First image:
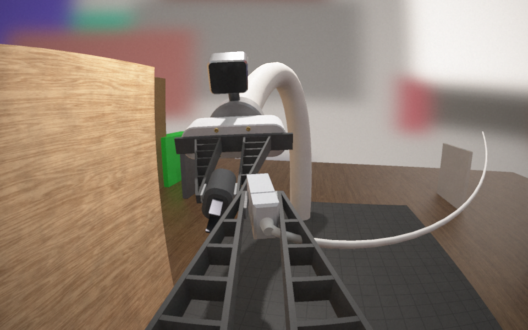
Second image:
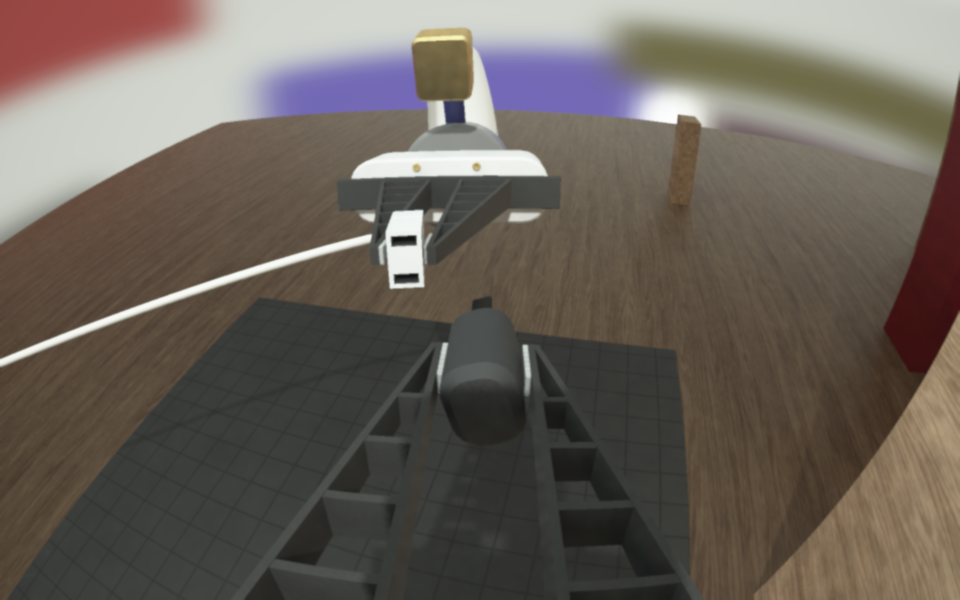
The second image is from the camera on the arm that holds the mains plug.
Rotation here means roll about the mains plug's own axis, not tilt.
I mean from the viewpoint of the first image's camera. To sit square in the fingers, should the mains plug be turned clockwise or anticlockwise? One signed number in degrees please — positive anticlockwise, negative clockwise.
16
